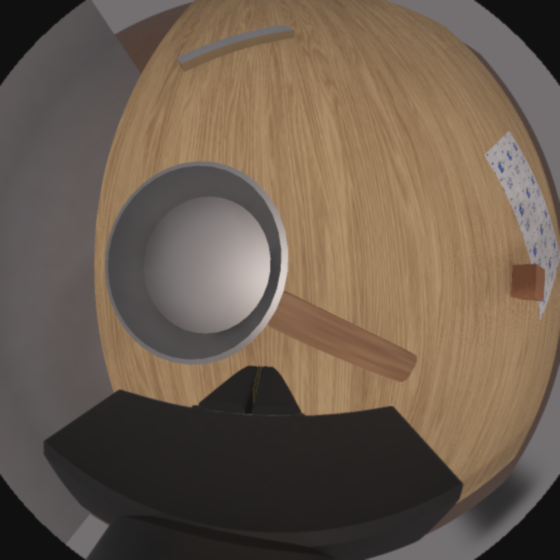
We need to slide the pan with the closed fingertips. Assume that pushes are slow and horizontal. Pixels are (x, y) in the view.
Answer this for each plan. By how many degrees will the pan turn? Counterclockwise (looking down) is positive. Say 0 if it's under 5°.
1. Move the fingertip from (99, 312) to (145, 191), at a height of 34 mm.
-41
